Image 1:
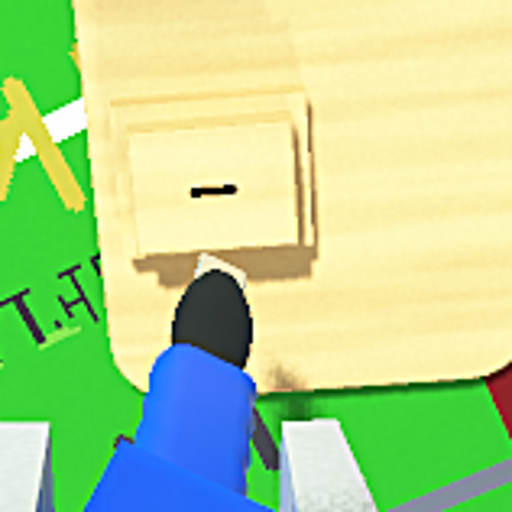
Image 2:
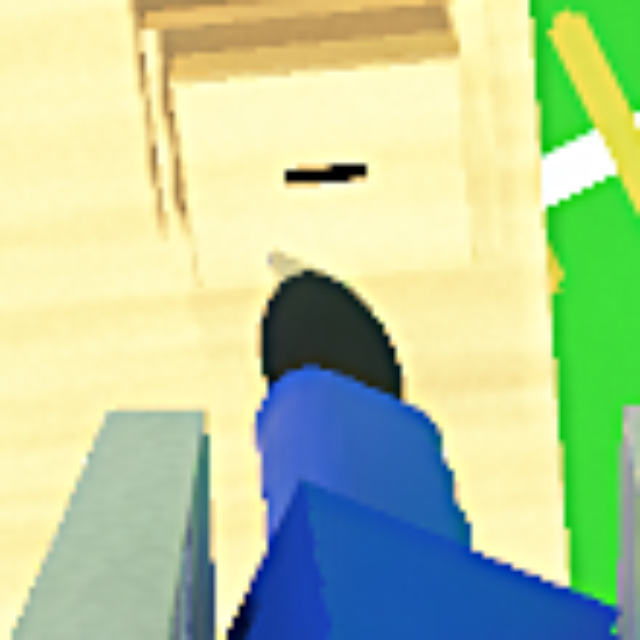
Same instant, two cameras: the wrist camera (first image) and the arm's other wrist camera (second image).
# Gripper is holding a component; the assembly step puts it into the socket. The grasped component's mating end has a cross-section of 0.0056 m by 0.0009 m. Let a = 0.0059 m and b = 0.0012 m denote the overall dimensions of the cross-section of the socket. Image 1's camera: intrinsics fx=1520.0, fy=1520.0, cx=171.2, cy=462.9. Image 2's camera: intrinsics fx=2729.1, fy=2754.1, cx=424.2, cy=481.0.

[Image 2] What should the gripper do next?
Tilt the component's tail end 4° left and 3° away from the camera, pivoting on its leading end. Roll it 31° counterclockwise, as seen from its tail end. Move the component 1 mm right and 1 mm away from the camera. Then slide it straight in.
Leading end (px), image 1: [223, 265]
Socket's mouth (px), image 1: [213, 191]
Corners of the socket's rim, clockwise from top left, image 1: [188, 188], [236, 184], [237, 194], [189, 197]
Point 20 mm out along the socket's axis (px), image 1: [214, 243]
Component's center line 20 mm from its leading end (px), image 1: [210, 343]
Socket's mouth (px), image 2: [325, 174]
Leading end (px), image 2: [309, 271]
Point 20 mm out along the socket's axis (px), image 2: [325, 275]
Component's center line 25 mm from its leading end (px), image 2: [341, 413]
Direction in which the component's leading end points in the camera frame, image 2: [-0.11, -0.36, 0.93]
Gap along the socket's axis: 23 mm
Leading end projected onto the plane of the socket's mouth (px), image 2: [311, 154]
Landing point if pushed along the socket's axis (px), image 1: [220, 202]
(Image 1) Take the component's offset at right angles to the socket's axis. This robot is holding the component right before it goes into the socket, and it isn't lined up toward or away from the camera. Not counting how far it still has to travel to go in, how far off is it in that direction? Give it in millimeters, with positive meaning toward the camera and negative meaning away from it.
-1 mm
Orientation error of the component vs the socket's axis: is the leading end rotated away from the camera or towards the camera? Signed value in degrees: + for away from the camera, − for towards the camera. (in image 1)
-3
